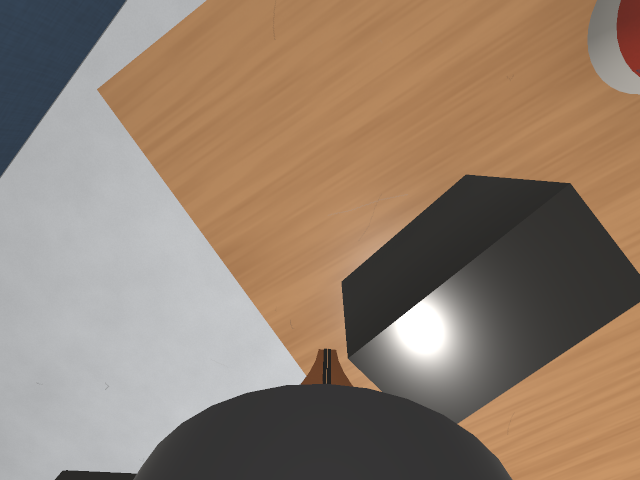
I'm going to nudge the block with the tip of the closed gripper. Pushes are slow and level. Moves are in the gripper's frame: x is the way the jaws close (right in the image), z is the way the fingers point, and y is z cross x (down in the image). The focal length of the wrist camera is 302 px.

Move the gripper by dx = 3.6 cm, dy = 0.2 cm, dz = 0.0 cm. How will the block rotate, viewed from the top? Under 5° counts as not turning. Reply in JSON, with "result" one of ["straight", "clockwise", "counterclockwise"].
{"result": "counterclockwise"}

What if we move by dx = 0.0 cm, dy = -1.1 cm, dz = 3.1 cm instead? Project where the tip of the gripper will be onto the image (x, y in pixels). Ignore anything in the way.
(328, 301)

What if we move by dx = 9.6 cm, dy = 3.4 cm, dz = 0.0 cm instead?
(542, 431)
